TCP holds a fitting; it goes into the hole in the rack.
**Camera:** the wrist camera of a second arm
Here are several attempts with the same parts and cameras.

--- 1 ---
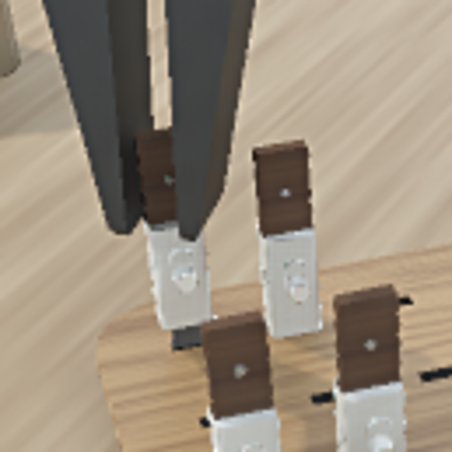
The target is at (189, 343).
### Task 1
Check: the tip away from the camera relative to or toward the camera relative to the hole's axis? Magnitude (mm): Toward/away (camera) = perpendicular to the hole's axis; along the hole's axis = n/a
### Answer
Away, 0.2 mm

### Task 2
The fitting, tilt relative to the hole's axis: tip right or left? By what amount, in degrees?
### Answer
0°

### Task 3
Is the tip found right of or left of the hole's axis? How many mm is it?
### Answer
0.0 mm

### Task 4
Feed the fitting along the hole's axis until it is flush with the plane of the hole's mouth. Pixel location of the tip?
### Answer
(189, 343)

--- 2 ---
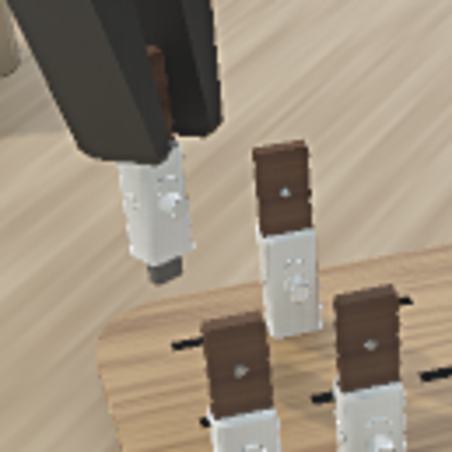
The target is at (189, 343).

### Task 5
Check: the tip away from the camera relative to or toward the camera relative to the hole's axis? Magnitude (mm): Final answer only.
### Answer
Away, 3.2 mm

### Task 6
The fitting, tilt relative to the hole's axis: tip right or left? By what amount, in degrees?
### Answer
0°

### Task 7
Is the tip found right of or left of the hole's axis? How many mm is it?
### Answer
Left, 2.0 mm

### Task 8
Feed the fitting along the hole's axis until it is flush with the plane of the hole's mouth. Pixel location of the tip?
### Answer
(174, 333)

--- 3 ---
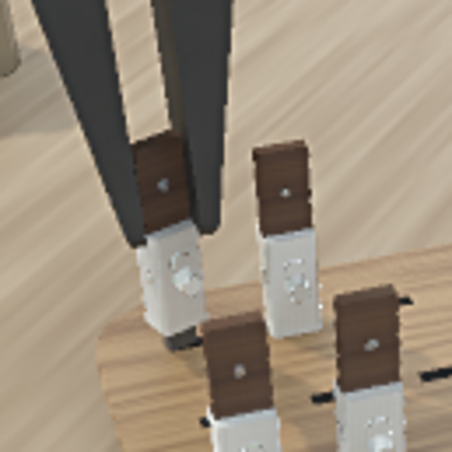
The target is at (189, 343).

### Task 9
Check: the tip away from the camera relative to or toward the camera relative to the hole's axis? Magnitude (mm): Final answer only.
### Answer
Toward, 0.3 mm

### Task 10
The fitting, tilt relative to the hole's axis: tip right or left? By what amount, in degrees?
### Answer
0°

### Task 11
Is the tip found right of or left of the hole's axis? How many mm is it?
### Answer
Left, 1.3 mm

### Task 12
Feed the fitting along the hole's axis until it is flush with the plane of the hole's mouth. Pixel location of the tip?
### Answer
(181, 345)

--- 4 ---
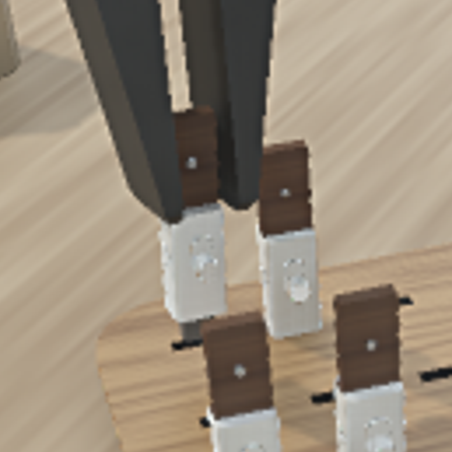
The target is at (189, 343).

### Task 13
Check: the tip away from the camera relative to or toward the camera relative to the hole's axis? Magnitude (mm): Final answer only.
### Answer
Toward, 5.8 mm

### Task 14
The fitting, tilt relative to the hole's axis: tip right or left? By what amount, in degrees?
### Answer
Left, 4°

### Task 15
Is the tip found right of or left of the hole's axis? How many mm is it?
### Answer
Right, 1.4 mm

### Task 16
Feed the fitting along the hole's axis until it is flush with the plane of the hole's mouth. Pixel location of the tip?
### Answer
(201, 364)

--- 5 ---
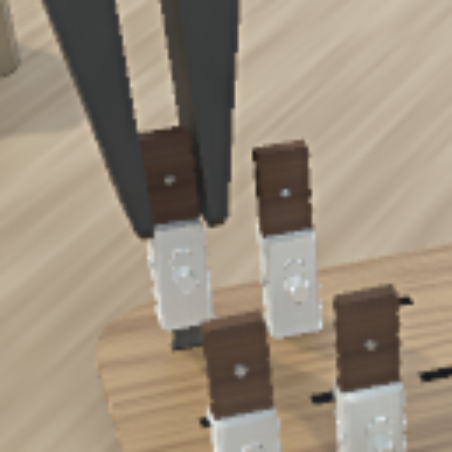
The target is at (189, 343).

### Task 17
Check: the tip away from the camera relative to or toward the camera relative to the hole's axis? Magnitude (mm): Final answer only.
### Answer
0.0 mm

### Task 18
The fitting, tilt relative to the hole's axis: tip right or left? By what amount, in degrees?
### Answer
0°

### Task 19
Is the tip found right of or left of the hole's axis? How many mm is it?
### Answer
0.0 mm

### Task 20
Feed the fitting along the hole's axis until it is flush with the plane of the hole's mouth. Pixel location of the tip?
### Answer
(189, 343)

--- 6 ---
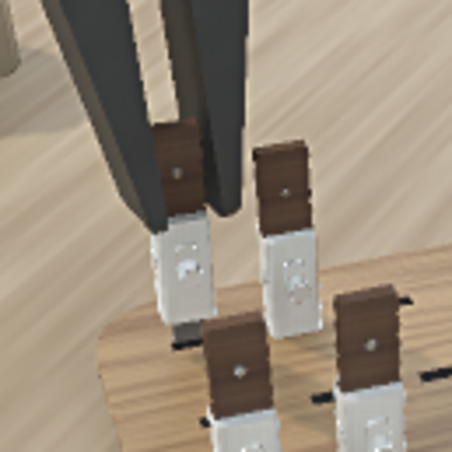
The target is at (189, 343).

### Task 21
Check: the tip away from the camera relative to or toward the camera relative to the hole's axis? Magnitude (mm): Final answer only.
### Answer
Toward, 1.3 mm

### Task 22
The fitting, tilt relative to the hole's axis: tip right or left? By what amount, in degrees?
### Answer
Left, 2°

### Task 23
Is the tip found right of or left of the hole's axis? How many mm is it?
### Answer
Right, 0.1 mm

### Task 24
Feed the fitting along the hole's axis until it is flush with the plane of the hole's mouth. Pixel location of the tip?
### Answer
(191, 348)

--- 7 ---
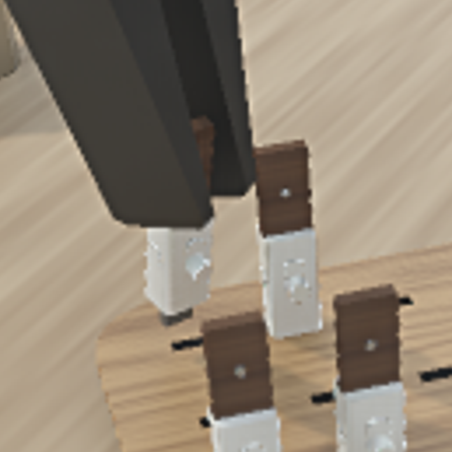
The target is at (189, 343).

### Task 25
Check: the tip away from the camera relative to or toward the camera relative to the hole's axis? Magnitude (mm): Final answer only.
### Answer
Away, 0.7 mm

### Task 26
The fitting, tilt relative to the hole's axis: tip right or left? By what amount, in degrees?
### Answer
Left, 8°

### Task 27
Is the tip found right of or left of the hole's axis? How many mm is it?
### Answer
Left, 1.5 mm

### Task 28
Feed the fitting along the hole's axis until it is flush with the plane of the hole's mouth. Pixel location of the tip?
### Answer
(179, 342)

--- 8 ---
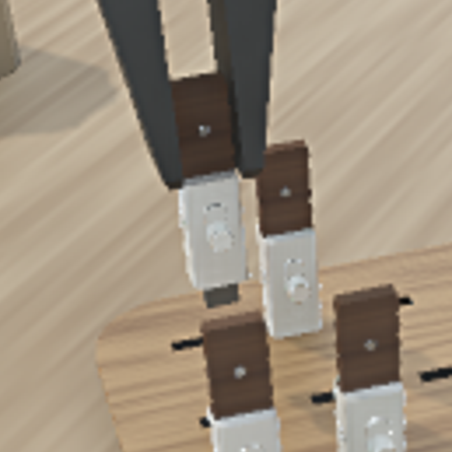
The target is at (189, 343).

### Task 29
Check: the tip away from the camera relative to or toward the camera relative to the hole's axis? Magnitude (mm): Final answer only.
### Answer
Toward, 5.9 mm

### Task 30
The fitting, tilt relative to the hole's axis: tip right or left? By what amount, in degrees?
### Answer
0°

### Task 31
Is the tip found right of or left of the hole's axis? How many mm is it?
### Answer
Right, 5.3 mm

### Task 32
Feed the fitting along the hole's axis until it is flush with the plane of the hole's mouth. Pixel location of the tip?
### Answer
(228, 361)
